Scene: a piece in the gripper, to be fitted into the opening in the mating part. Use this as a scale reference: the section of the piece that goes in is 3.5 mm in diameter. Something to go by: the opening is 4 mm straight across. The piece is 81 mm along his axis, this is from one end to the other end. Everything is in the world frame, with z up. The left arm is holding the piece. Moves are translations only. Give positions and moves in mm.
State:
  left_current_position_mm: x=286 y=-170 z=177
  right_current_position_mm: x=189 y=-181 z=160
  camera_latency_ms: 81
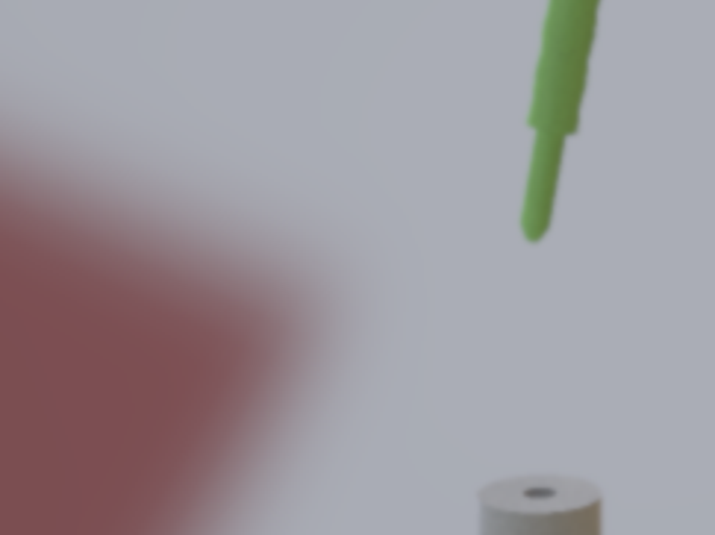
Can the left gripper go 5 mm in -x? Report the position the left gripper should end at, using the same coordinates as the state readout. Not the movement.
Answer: x=281 y=-170 z=177
